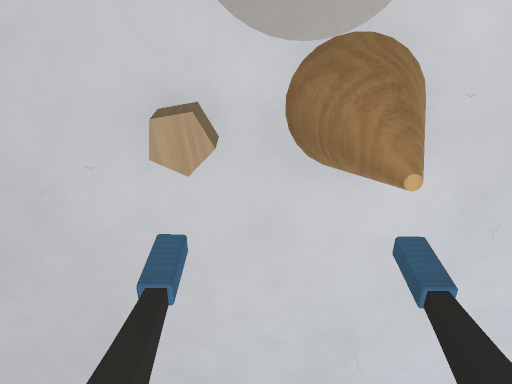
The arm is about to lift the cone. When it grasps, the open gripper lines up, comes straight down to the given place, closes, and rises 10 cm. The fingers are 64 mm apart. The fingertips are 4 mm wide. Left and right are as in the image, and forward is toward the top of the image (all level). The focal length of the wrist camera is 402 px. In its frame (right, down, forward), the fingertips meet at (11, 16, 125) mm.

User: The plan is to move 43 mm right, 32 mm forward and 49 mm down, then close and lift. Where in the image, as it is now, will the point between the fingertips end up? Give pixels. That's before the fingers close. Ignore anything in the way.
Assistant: (397, 101)

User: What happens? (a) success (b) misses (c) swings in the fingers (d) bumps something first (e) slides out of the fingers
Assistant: b
